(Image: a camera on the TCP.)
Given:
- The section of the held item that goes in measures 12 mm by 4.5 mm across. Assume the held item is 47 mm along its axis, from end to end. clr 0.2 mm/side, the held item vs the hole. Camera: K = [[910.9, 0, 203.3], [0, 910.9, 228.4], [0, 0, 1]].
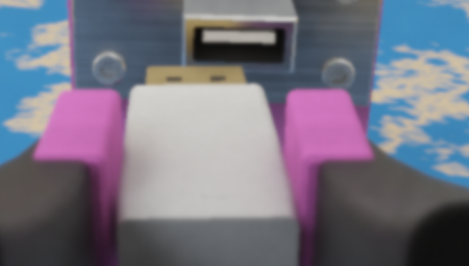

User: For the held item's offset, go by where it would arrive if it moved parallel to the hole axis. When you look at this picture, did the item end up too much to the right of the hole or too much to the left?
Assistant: left
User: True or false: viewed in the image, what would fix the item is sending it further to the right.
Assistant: True
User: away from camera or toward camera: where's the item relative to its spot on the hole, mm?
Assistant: away from camera, 2.1 mm
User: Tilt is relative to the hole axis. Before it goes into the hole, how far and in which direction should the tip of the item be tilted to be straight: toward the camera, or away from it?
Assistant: 2.5° toward the camera
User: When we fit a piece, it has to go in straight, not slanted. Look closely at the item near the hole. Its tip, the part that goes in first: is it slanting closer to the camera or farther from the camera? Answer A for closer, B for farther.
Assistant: B
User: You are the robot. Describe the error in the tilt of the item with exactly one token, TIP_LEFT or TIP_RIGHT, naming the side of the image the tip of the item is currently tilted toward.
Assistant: TIP_LEFT
